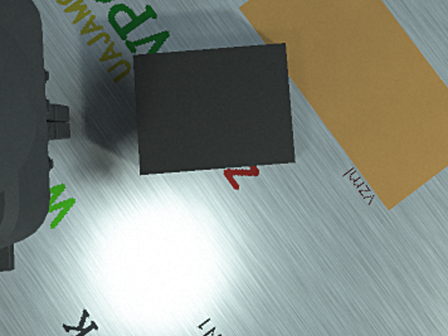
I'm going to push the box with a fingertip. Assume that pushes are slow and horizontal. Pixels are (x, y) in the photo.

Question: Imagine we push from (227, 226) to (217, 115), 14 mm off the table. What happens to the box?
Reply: It slides along with almost no turn.

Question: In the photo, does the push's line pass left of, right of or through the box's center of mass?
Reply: Through it

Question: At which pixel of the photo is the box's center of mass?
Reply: (215, 109)
